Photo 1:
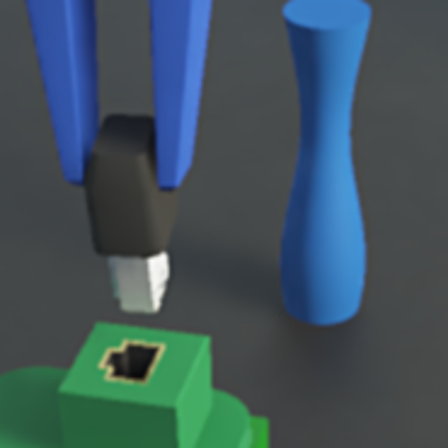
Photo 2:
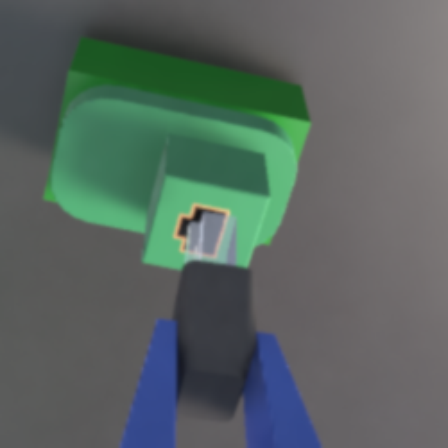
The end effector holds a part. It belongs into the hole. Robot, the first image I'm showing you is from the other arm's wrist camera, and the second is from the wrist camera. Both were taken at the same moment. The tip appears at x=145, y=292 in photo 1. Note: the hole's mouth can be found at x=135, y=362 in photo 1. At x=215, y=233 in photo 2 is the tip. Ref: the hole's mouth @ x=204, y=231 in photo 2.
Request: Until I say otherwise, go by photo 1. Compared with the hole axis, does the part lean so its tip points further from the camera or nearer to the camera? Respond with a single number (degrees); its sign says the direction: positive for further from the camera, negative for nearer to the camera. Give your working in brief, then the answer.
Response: If it were straight, the part would be seen about 58° from end-on
It's seen about 51° from end-on
Its rear end leans 58 - 51 = 7° nearer to the camera, so its tip points further from the camera
Answer: 7

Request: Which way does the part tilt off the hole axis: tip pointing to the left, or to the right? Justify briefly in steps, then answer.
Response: Tip at x=145, y=292
30 mm back along its center line: x=128, y=162
If it were straight, that would be at x=135, y=151
The difference has a component of 8.4 px to the left
At about 5.58 px/mm, that's 8.4 / 5.58 = 1.5 mm
Its rear end leans asin(1.5 / 30) = 3° that way, so its tip points to the right
Answer: Right

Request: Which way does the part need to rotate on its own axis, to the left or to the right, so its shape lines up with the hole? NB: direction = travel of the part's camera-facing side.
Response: Left

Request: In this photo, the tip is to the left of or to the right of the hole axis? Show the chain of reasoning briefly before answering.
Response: Tip at x=145, y=292, hole at x=135, y=362
Gap along the axis ≈ 10.8 mm
Pushed straight in, it lands at x=148, y=339
Its miss has a component of 14.7 px to the right
Scale that way ≈ 5.12 px/mm
Offset = 14.7 / 5.12 = 2.9 mm
Answer: Right

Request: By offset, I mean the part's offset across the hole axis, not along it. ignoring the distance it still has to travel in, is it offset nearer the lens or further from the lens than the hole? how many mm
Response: further from the lens, 7.6 mm

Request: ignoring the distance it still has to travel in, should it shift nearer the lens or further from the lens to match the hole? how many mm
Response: nearer the lens, 7.6 mm
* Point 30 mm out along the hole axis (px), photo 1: x=124, y=226
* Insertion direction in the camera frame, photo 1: [-0.01, 0.76, 0.65]
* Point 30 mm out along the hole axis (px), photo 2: x=204, y=335
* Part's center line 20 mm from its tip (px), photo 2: x=212, y=315
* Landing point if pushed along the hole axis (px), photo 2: x=214, y=201

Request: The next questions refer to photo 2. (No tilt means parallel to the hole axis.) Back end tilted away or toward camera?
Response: away
